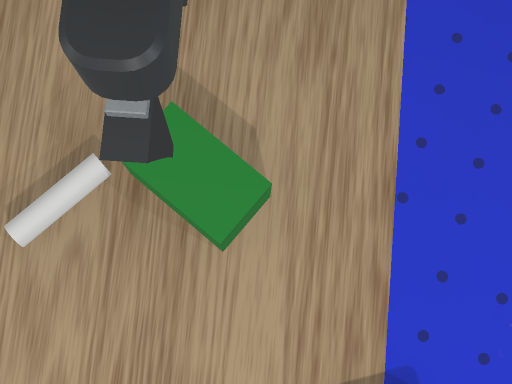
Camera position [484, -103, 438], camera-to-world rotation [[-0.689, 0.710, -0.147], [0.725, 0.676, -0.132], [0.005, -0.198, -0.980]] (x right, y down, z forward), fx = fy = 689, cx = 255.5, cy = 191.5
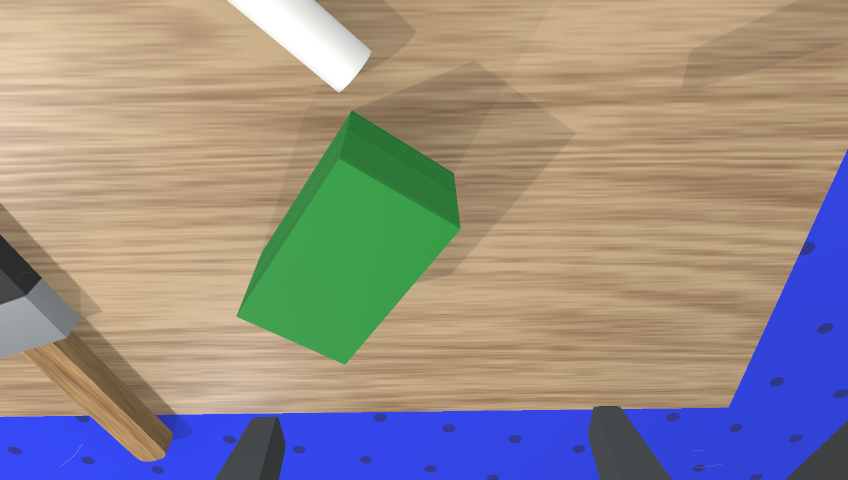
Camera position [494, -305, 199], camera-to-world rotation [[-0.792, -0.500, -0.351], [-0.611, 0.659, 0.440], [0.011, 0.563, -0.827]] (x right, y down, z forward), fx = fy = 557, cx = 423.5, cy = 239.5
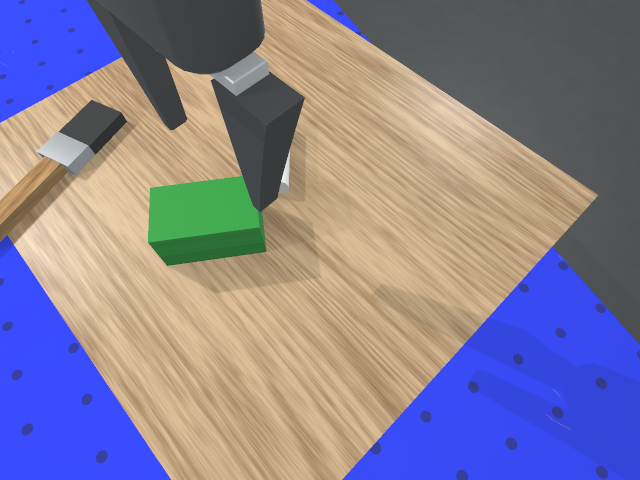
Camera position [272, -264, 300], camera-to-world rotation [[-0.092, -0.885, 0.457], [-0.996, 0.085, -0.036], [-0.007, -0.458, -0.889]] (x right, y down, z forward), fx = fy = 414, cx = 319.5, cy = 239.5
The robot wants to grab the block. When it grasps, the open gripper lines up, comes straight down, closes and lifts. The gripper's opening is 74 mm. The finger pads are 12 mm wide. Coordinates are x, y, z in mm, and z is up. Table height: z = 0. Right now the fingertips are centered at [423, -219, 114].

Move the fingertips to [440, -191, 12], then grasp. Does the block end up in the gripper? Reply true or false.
true

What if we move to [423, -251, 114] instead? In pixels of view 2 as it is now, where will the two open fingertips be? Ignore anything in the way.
[357, 352] and [704, 340]

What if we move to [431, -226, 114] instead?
[263, 399] and [587, 389]

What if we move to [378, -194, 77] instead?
[380, 426] and [597, 419]

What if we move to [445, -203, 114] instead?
[166, 427] and [476, 417]
